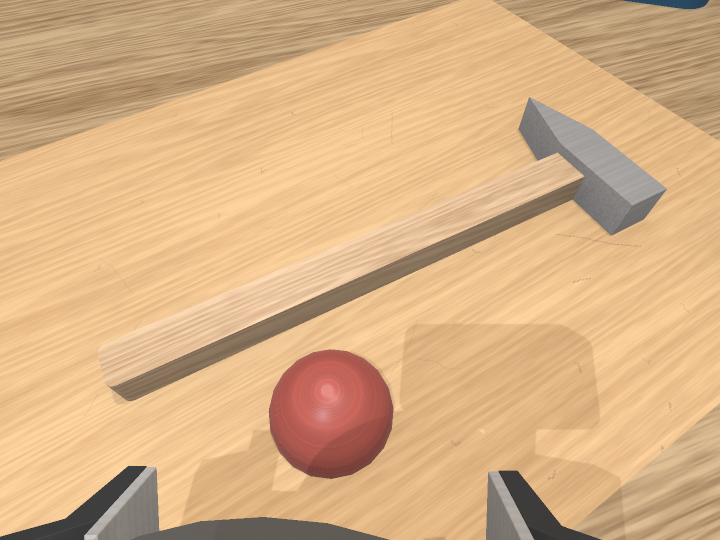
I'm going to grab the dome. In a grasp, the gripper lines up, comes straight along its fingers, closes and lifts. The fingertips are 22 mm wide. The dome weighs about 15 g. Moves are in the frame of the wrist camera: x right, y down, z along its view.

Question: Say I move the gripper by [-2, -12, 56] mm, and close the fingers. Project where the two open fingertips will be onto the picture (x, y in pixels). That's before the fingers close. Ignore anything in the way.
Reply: [224, 391] and [434, 393]

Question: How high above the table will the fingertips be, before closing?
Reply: 18 mm

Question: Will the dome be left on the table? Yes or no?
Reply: Yes
